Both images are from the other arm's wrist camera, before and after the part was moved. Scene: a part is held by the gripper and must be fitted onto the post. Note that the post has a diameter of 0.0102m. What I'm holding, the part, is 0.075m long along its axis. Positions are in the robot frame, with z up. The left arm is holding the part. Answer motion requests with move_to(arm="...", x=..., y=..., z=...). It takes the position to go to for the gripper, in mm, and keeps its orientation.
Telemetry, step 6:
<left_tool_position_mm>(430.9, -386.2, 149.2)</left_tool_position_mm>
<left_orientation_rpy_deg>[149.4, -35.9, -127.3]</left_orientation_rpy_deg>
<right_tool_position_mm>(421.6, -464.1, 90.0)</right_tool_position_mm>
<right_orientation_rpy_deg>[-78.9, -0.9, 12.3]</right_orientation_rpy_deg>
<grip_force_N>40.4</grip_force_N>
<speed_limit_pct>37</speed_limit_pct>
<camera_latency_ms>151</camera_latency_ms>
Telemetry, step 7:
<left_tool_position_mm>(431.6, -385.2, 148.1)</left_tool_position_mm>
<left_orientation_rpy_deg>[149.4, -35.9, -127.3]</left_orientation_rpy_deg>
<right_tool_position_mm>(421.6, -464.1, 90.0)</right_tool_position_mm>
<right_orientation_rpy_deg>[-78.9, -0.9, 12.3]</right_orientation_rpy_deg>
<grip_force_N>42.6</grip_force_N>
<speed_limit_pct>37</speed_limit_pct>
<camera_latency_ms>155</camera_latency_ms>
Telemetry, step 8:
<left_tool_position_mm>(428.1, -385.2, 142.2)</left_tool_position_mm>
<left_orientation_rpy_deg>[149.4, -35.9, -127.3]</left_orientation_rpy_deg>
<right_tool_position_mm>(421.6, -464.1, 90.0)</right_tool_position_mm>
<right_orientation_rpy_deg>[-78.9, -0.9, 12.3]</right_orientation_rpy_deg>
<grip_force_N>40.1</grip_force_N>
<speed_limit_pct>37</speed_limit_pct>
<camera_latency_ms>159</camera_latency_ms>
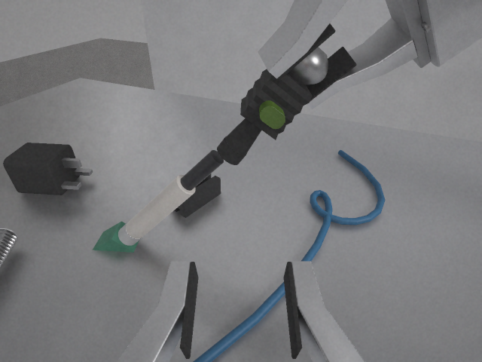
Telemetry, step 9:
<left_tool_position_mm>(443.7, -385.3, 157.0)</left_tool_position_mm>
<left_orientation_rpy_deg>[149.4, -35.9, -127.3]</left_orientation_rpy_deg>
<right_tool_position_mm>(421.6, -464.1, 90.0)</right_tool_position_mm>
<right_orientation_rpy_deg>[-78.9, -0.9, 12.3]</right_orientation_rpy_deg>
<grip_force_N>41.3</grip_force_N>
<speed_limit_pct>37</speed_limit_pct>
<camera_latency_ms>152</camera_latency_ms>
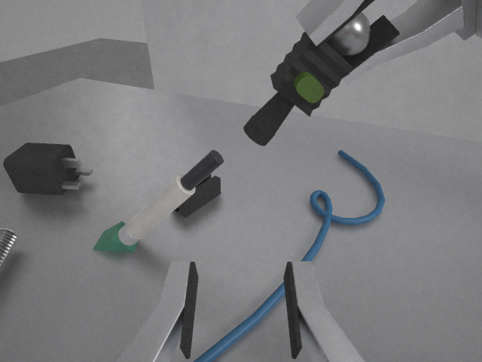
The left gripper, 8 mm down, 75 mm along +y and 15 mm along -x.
move_to(arm="left", x=428.7, y=-310.3, z=149.0)
